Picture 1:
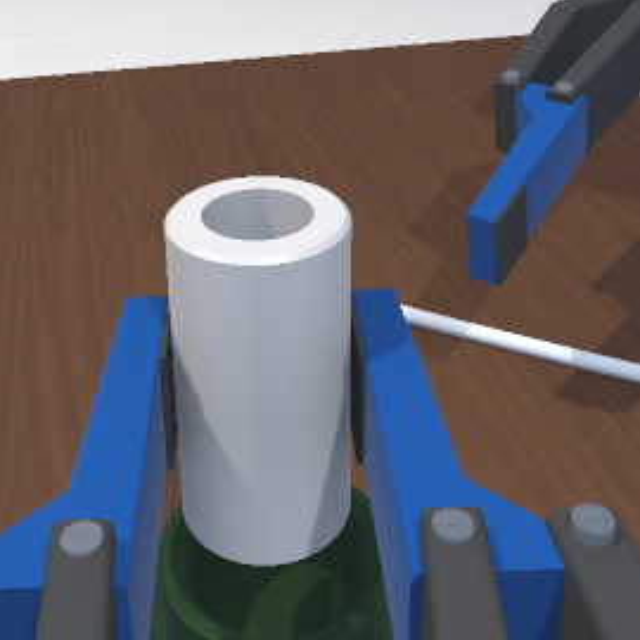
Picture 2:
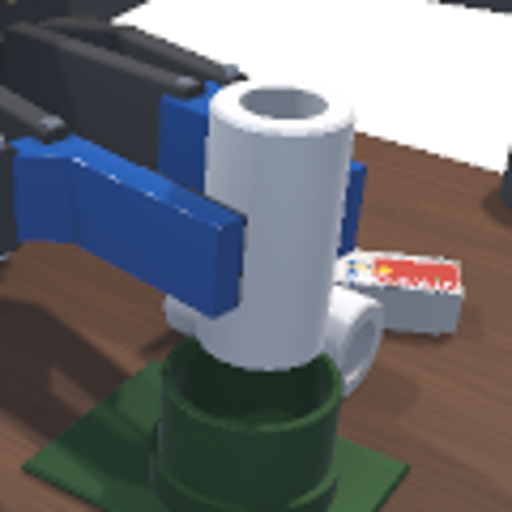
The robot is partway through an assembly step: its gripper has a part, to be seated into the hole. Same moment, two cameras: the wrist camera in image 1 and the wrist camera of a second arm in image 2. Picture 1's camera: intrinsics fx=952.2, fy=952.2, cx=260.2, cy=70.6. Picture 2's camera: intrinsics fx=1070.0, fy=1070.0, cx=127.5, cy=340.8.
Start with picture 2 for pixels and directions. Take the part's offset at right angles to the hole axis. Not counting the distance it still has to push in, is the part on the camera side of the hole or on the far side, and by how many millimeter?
On the far side, 1 mm.
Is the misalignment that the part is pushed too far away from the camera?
Yes
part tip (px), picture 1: x=266, y=498
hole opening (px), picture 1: x=276, y=546
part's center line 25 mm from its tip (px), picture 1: x=262, y=370
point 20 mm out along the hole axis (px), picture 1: x=274, y=449
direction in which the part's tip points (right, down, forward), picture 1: [0.03, 0.95, 0.31]
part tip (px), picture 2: x=260, y=333
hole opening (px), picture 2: x=251, y=374
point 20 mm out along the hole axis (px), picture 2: x=259, y=297
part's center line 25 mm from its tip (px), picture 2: x=270, y=231
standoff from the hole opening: 10 mm
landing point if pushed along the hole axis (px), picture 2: x=256, y=372
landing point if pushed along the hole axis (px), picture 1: x=267, y=547
